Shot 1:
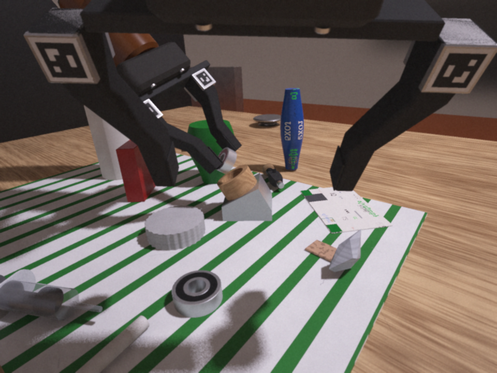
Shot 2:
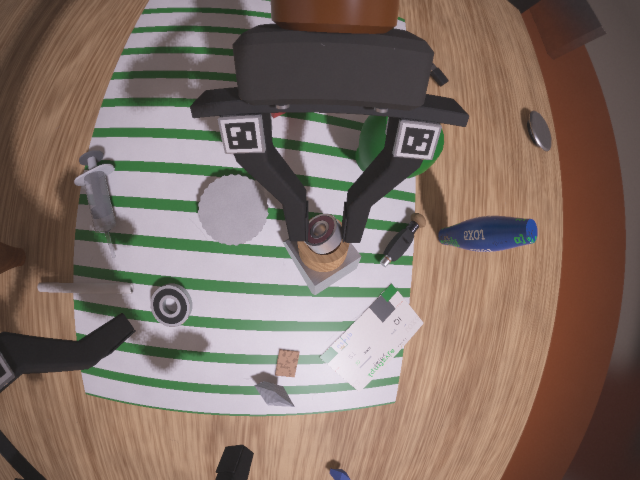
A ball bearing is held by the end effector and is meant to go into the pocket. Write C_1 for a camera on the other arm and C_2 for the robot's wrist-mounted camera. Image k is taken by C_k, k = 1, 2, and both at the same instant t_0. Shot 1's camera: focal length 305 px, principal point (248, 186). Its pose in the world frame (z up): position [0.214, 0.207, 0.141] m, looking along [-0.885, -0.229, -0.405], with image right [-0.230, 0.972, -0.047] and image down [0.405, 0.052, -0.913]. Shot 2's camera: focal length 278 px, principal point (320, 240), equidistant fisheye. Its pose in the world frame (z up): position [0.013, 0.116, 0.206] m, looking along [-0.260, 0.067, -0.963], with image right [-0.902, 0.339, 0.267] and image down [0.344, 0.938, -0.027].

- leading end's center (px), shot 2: (326, 237)
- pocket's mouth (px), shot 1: (232, 174)
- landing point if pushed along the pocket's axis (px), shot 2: (325, 245)
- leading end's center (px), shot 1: (229, 162)
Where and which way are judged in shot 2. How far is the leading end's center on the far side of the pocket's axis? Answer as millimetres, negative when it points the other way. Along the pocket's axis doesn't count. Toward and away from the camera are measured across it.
-4.7
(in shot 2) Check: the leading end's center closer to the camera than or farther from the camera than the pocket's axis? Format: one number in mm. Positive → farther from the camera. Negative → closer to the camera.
-4.7
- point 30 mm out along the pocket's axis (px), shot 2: (324, 214)
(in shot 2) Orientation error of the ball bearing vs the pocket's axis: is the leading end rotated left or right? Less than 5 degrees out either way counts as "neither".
right
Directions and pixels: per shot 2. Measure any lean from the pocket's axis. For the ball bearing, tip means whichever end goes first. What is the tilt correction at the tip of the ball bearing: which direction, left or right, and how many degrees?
Left, 29°
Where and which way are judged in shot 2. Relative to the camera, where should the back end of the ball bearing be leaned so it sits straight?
Toward the camera
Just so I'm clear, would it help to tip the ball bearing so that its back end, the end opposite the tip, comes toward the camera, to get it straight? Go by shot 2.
Yes
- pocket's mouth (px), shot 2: (323, 238)
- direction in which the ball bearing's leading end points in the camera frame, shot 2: [0.47, 0.51, 0.72]
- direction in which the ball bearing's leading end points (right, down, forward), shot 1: [0.79, 0.39, 0.47]
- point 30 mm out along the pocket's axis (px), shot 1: (214, 147)
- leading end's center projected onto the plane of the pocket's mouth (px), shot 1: (236, 173)
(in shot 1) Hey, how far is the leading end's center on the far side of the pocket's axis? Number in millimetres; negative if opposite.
-2.9
